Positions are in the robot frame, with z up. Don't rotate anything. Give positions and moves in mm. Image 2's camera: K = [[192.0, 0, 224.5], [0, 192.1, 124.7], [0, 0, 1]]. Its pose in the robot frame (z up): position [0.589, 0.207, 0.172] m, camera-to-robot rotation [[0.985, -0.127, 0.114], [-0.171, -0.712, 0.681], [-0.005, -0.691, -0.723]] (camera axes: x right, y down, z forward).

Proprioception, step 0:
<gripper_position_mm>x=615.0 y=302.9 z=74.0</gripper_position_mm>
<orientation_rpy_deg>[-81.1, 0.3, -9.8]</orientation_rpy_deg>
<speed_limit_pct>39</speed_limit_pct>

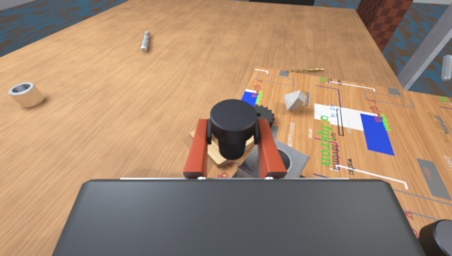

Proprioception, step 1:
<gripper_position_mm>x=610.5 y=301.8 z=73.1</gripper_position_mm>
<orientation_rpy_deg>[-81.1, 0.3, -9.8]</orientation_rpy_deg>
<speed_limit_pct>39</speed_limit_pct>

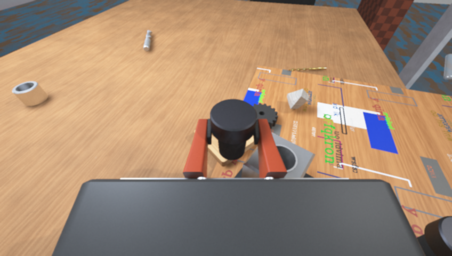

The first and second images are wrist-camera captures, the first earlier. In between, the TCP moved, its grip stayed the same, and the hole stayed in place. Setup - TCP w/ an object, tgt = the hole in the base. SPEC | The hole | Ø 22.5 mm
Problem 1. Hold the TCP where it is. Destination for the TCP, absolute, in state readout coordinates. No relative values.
x=610.5 y=301.8 z=73.1

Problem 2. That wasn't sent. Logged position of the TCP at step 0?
x=615.0 y=302.9 z=74.0

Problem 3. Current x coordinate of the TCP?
610.5 mm

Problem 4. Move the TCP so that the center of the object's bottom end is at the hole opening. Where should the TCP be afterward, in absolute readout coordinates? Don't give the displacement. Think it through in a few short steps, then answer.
Now at x=610.5 y=301.8 z=73.1
Move by x=35.0 y=-13.7 z=-0.3
x: 610.5 + 35.0 = 645.5
y: 301.8 - 13.7 = 288.1
z: 73.1 - 0.3 = 72.8
Answer: x=645.5 y=288.1 z=72.8
